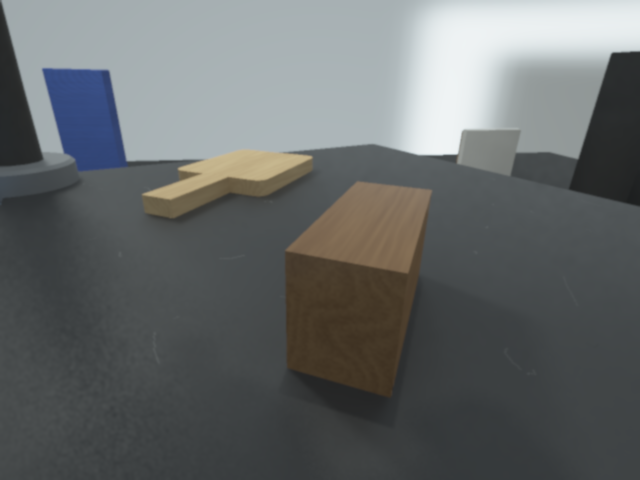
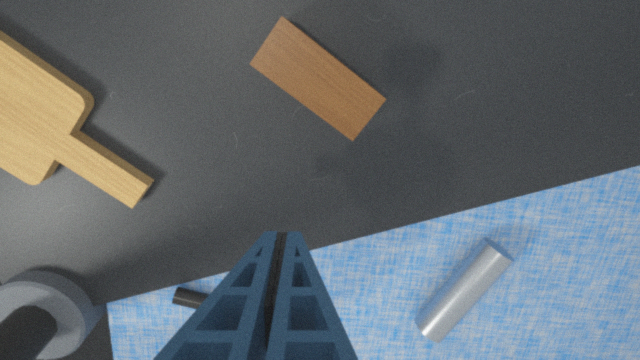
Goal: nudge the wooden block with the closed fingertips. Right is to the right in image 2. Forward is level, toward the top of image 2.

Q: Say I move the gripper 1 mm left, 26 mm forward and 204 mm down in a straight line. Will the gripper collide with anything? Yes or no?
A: Yes
